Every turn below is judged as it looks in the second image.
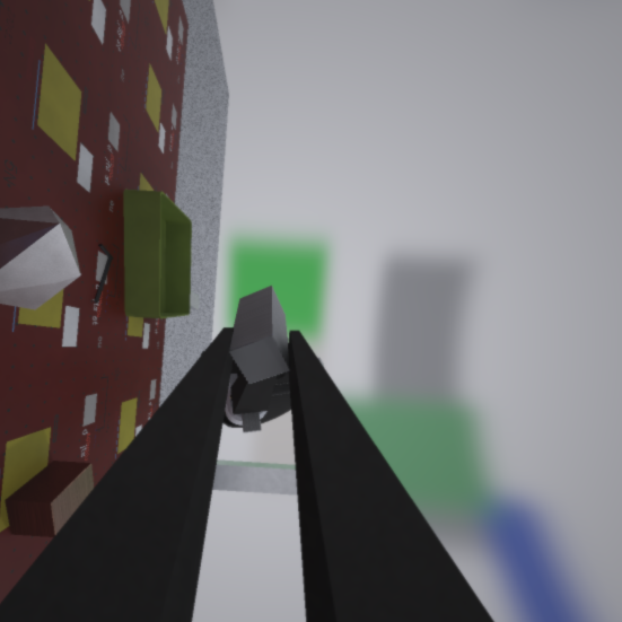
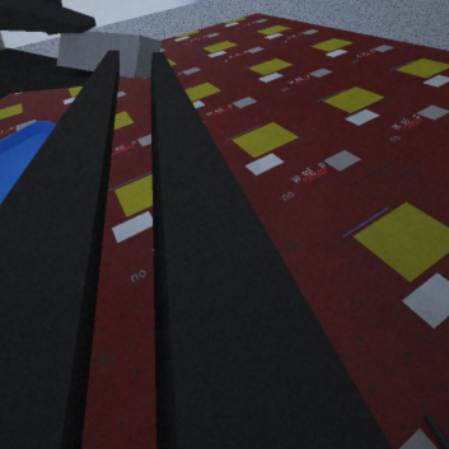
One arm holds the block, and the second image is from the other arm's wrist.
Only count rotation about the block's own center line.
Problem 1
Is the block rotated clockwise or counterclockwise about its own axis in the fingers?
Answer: Clockwise
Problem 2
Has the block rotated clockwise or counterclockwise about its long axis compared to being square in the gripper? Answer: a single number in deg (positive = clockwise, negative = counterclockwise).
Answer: 26.8
